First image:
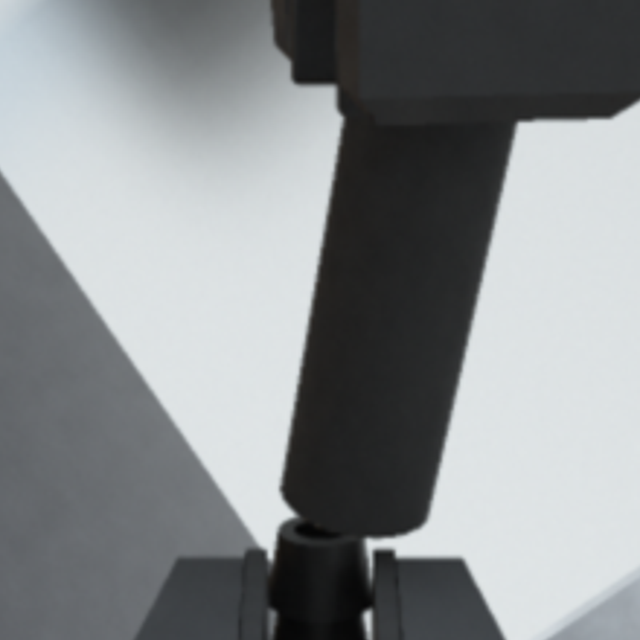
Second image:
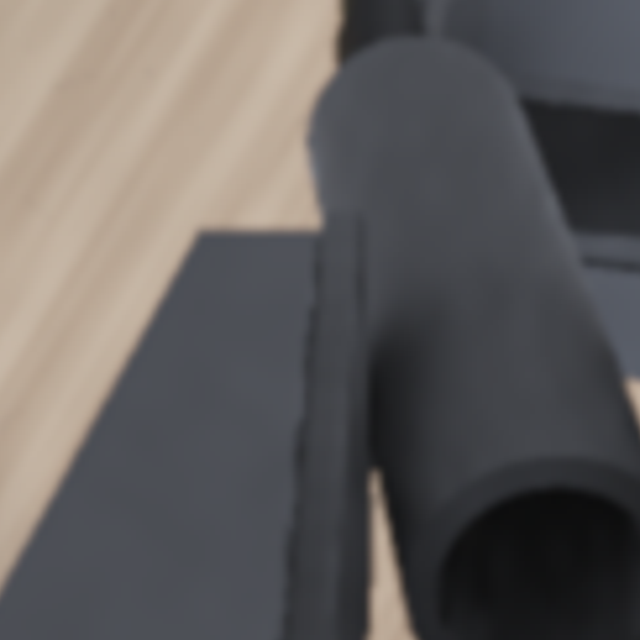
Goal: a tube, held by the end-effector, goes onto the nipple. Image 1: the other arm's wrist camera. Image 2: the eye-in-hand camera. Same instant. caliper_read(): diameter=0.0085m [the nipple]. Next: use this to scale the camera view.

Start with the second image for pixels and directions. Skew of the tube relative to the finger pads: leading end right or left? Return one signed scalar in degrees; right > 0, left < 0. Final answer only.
-8
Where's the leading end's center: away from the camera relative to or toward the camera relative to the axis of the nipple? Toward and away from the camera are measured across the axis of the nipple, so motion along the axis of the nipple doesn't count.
Toward
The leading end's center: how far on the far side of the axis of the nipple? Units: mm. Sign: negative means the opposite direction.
-2.4
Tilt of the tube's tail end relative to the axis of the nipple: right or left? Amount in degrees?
Right, 7 deg
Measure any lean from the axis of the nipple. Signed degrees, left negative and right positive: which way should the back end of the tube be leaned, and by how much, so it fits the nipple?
-7°
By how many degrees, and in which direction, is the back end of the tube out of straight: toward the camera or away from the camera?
8°, toward the camera
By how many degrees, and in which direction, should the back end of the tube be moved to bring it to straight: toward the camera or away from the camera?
8°, away from the camera
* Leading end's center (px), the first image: (354, 503)
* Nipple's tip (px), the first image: (321, 529)
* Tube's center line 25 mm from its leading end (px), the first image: (419, 176)
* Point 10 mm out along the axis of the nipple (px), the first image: (322, 402)
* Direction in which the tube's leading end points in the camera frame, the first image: [-0.16, 0.83, 0.53]
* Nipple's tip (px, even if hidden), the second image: (402, 157)
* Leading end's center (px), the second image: (414, 138)
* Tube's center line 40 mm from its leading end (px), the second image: (522, 496)
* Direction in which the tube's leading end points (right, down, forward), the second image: [-0.16, -0.46, 0.87]
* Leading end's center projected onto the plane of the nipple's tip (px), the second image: (415, 117)
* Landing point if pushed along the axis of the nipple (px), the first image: (353, 530)
